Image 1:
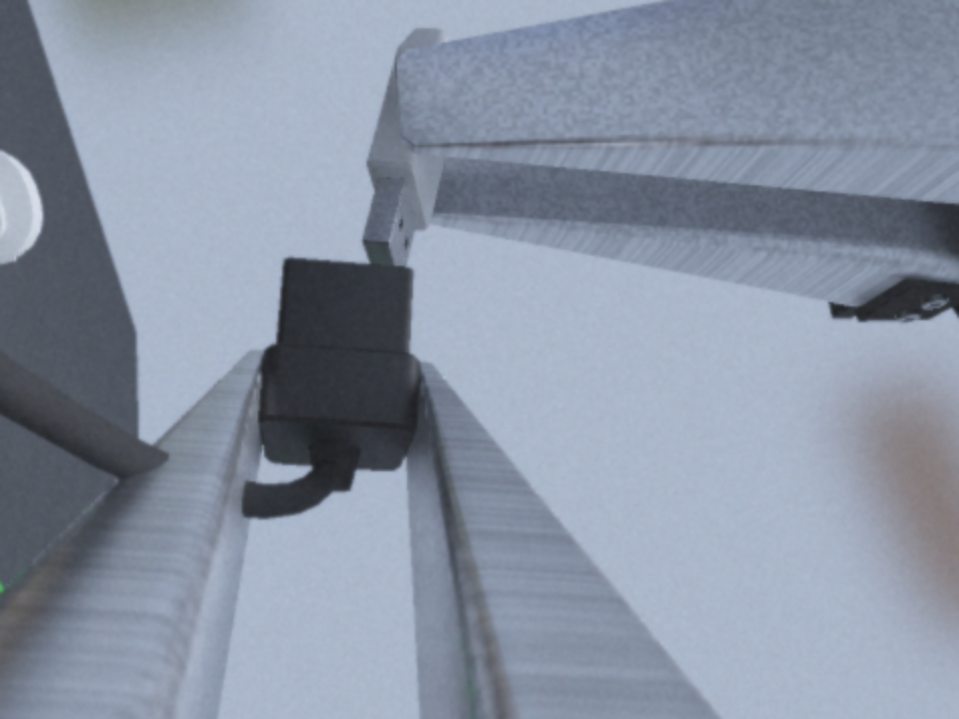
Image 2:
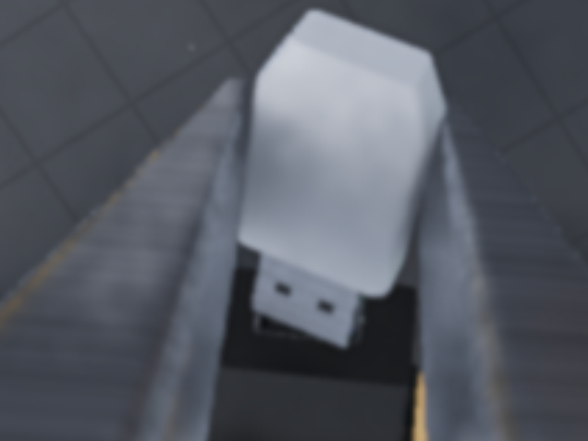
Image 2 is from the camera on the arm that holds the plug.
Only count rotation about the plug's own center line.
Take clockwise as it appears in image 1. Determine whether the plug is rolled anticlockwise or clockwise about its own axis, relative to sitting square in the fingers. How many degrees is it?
anticlockwise, 19°

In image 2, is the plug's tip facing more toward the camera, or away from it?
away
